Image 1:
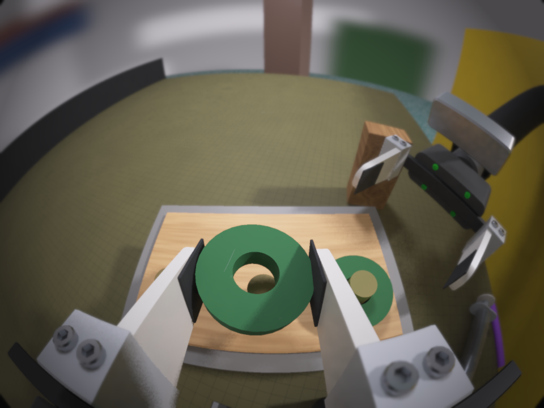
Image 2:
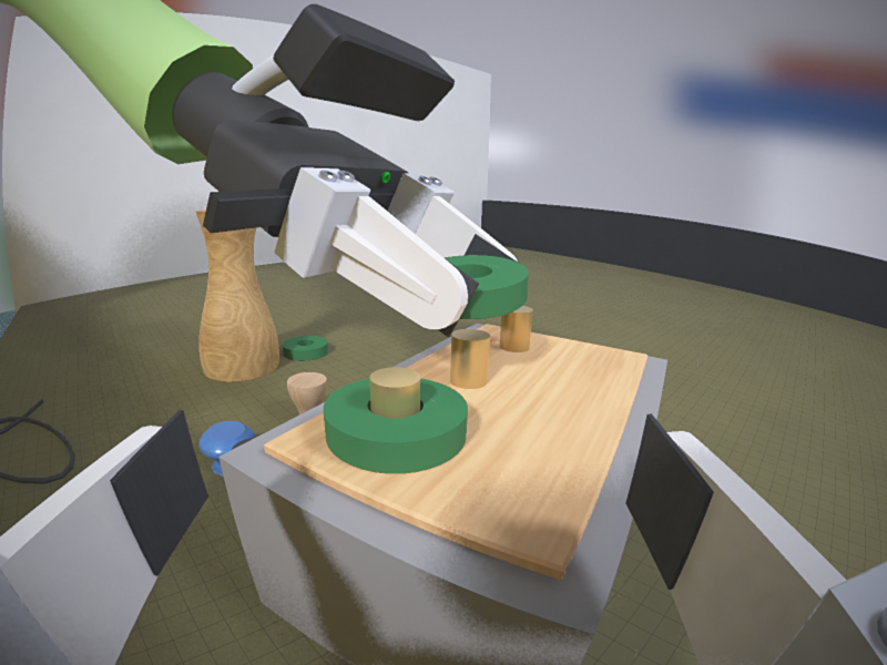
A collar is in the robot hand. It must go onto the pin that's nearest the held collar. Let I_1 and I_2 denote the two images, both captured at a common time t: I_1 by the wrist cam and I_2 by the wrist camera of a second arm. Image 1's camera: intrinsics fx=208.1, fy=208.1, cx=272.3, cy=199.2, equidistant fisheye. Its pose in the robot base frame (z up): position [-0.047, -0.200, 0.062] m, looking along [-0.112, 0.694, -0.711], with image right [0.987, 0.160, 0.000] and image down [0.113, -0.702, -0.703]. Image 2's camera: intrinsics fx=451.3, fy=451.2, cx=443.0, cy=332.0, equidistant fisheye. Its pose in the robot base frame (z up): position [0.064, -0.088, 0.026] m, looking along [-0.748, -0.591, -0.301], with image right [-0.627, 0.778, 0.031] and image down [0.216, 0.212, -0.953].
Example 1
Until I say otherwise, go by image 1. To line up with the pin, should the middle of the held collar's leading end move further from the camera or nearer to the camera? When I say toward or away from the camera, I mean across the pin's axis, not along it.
further

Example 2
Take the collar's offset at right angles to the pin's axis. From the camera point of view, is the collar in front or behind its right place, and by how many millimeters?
In front, 2 mm

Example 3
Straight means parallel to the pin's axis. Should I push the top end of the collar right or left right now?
Left

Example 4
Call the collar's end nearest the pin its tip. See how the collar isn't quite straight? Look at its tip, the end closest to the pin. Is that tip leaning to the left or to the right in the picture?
Left
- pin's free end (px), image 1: (263, 288)
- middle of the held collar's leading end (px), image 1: (253, 282)
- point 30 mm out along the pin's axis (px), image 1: (259, 252)
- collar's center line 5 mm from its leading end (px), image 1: (255, 276)
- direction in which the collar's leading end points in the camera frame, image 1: [-0.16, 0.70, 0.70]
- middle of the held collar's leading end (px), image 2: (470, 296)
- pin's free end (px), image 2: (471, 334)
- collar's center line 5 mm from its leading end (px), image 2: (469, 282)
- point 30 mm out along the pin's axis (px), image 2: (475, 246)
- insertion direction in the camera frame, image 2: [-0.03, 0.95, 0.30]
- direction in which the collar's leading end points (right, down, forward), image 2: [0.04, 0.90, 0.43]
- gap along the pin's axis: 12 mm
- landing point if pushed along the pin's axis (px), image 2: (468, 331)
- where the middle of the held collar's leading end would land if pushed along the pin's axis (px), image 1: (256, 293)

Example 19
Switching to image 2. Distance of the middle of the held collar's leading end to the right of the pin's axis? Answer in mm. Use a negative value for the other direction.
-1

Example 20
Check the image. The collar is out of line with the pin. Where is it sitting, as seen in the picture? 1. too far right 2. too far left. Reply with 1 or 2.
2
